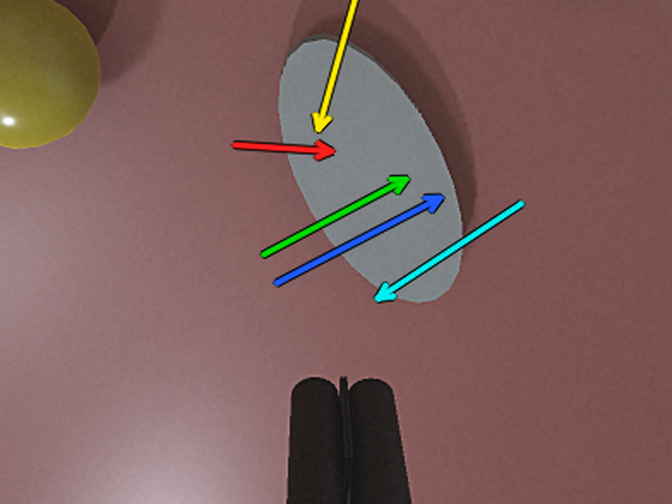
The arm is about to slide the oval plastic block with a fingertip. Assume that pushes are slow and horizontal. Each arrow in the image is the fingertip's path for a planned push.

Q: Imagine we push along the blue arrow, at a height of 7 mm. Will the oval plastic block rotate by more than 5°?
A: Yes.
